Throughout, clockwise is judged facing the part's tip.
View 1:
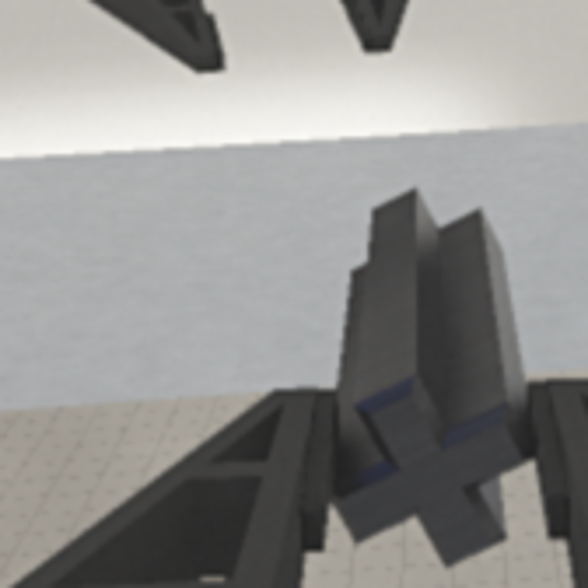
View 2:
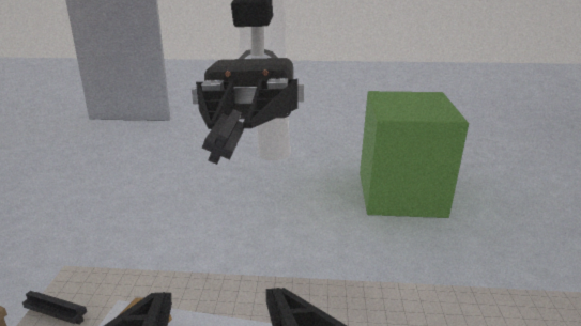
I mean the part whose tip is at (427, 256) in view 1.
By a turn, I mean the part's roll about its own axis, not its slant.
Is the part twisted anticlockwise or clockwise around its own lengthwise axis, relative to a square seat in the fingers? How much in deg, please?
25.3° clockwise
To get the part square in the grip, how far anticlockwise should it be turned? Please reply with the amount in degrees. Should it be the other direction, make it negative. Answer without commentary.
25.3
